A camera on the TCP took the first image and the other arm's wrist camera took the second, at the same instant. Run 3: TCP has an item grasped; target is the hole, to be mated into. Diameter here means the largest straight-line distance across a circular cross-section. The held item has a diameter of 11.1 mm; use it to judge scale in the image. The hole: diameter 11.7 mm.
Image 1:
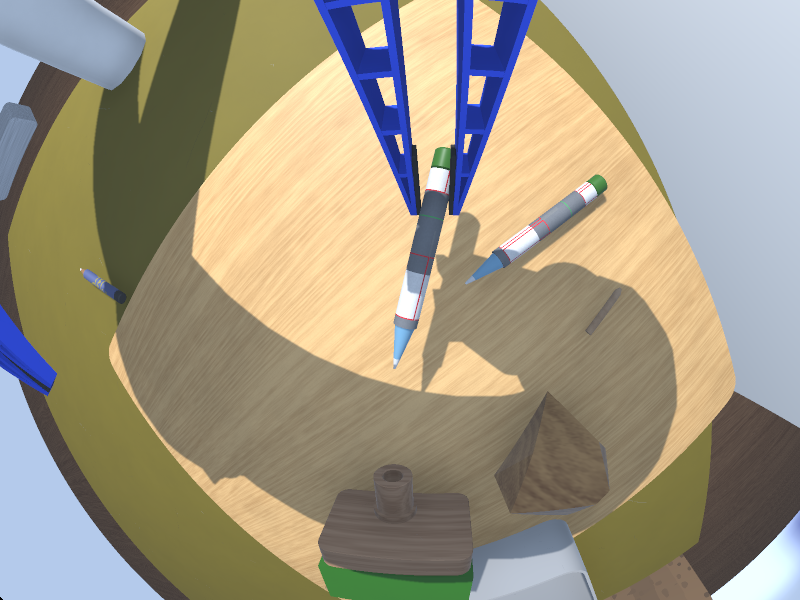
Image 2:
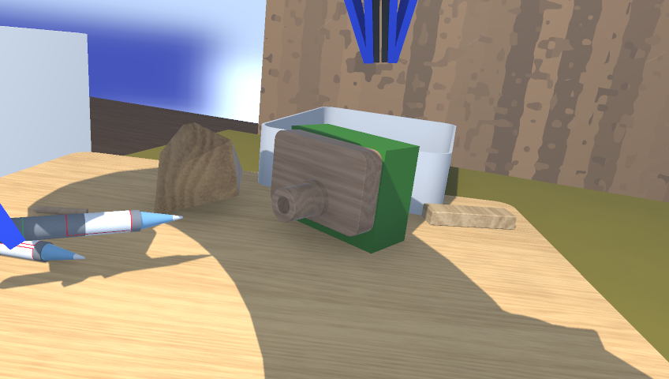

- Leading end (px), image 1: [394, 368]
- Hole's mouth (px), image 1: [392, 475]
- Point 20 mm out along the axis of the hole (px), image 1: [390, 447]
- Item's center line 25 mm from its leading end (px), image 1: [406, 319]
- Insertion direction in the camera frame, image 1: [0.04, 0.99, 0.13]
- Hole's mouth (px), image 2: [282, 205]
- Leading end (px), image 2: [182, 217]
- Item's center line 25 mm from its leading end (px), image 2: [133, 220]
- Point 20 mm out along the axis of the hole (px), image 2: [258, 210]
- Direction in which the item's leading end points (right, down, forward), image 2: [0.84, -0.04, 0.54]
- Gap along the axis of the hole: 68.7 mm
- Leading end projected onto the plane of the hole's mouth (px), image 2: [277, 197]
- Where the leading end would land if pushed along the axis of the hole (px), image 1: [400, 479]
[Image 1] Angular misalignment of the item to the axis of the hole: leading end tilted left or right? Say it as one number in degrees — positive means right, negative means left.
-16
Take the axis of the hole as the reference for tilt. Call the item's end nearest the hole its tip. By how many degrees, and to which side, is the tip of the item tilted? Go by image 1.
16° to the left
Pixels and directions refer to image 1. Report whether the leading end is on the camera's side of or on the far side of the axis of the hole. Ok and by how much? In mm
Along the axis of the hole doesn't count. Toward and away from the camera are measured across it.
4.4 mm to the camera's side
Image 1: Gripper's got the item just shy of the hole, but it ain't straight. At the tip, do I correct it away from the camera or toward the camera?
Toward
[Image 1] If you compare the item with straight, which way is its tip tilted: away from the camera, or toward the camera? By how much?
Away from the camera, 4 degrees
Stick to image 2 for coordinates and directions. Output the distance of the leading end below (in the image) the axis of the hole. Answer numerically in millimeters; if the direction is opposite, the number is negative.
-5.4
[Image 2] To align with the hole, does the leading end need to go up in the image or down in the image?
Down
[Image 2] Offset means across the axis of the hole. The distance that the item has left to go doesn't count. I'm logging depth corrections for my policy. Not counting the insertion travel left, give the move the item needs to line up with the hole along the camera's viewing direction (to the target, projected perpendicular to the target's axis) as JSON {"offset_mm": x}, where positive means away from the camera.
{"offset_mm": -3.1}
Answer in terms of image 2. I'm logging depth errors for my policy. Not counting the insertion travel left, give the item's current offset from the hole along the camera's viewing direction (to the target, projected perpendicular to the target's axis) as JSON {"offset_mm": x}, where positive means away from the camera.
{"offset_mm": 3.1}
